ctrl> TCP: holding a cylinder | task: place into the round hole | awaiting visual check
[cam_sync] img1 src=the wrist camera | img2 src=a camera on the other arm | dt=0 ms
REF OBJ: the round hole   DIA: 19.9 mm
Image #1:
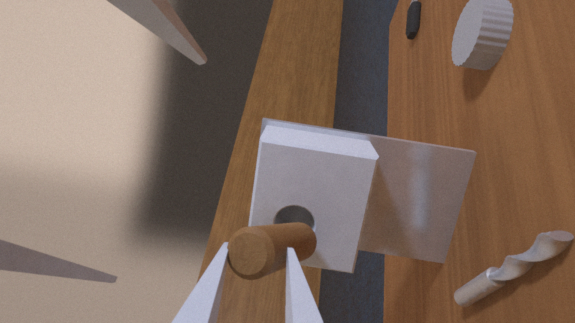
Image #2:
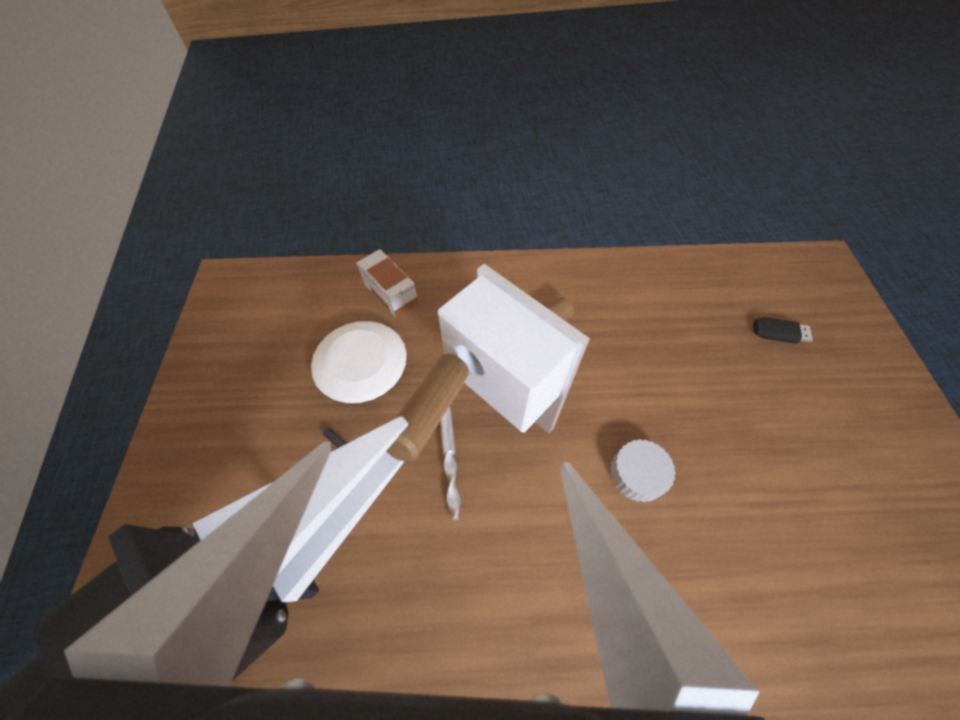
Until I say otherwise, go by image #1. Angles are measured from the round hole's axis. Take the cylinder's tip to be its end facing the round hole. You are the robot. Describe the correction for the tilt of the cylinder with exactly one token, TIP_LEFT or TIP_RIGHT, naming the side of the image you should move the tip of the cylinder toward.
TIP_LEFT
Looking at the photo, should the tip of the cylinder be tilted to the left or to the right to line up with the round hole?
To the left.
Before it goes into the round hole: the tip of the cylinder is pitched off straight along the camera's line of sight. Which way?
Away from the lens
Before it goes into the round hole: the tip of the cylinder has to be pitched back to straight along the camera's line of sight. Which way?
Toward the lens
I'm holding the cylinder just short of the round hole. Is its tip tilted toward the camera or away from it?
Away from the camera.
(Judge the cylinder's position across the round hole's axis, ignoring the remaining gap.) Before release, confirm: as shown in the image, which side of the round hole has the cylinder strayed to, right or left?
Right
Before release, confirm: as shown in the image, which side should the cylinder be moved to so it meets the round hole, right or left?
Left
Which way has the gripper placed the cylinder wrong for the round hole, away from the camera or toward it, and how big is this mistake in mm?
Away from the camera, 5.4 mm.
